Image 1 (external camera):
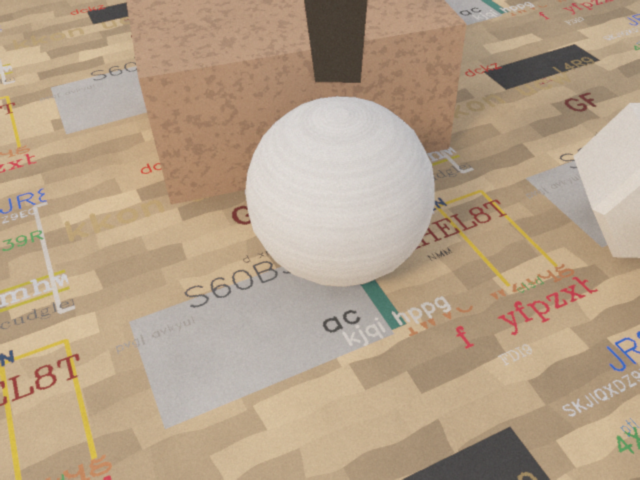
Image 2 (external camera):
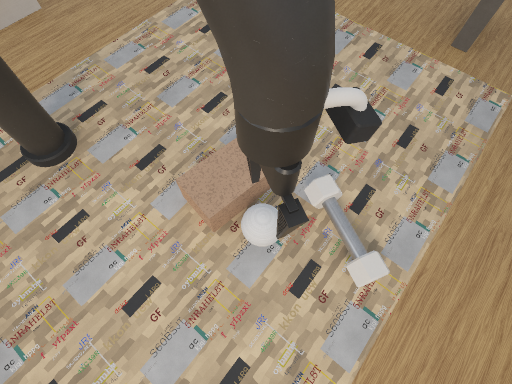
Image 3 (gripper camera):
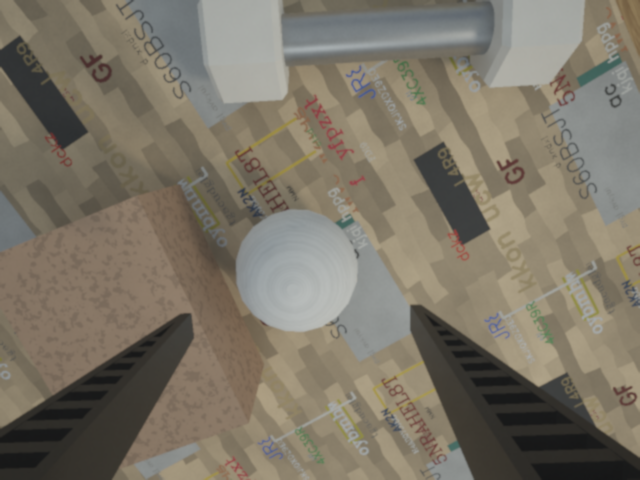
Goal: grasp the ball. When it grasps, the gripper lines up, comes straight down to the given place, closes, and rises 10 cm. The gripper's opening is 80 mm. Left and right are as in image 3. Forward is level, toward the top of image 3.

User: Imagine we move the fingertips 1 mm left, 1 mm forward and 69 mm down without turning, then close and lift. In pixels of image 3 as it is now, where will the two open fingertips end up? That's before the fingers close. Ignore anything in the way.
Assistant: (228, 270) and (380, 264)

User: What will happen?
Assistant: It's held firmly, and lifts cleanly.
